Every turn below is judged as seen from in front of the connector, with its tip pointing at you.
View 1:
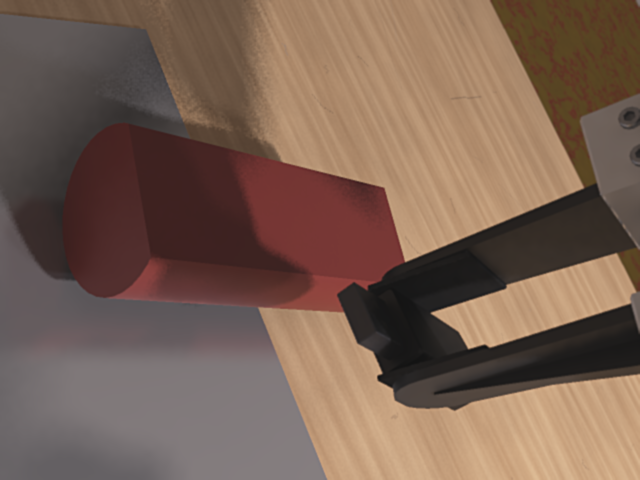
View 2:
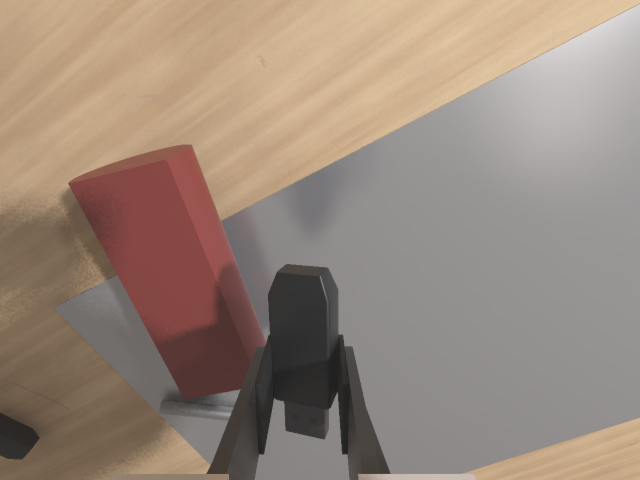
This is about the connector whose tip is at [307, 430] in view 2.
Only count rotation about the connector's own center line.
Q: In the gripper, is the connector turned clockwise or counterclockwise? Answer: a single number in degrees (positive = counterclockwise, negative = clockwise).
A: 17

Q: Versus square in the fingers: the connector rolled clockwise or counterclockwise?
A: Counterclockwise

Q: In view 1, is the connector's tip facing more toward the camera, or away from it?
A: Toward

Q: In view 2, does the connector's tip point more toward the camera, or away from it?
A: Away
